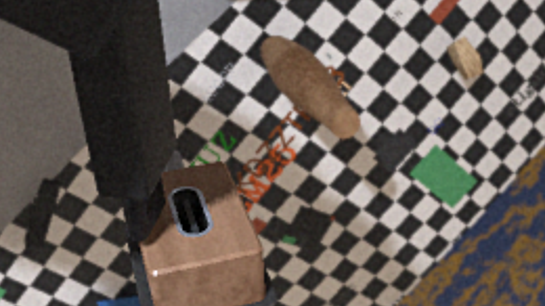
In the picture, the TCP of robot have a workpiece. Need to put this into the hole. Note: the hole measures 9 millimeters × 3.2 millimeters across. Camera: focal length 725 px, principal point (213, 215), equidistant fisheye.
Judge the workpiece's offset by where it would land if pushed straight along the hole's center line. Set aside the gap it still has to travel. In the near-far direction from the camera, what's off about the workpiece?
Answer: It's too near the camera.
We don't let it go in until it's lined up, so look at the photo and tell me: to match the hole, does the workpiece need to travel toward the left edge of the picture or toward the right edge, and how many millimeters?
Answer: Toward the right edge, 5 mm
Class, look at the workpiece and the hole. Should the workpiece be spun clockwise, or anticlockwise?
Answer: anticlockwise
